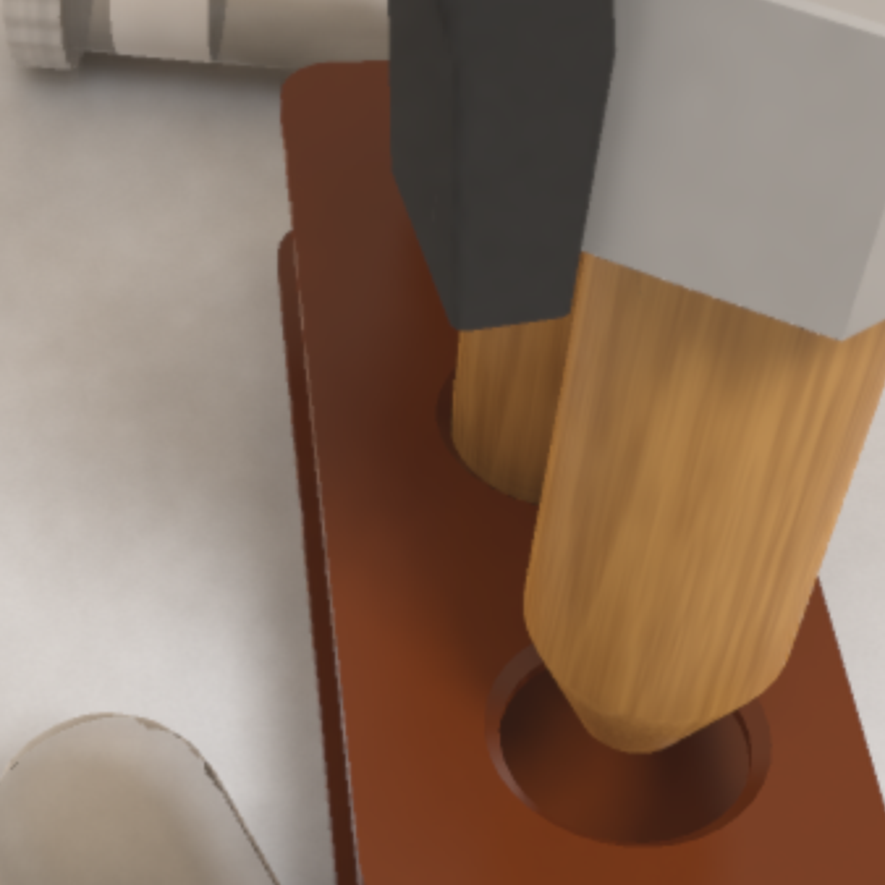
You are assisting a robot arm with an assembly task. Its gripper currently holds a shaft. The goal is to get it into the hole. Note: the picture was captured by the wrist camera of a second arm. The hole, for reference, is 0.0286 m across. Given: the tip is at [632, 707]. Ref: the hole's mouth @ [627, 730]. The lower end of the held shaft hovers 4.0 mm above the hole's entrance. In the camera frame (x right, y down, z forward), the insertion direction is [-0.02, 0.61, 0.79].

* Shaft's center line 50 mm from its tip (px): [718, 384]
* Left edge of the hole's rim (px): [503, 702]
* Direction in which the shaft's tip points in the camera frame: [-0.03, 0.57, 0.82]
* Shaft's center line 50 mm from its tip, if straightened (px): [712, 365]
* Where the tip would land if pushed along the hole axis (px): [627, 730]
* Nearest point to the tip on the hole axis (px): [632, 707]
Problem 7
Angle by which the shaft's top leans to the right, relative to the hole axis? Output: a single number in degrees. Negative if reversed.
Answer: 1
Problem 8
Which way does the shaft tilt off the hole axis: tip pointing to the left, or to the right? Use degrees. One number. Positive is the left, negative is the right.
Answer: 1
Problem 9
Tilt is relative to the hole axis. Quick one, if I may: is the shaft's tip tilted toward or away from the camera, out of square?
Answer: Away
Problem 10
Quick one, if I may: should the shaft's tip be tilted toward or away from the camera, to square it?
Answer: Toward
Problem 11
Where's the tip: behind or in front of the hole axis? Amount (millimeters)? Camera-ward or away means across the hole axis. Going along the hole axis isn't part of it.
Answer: 0.0 mm
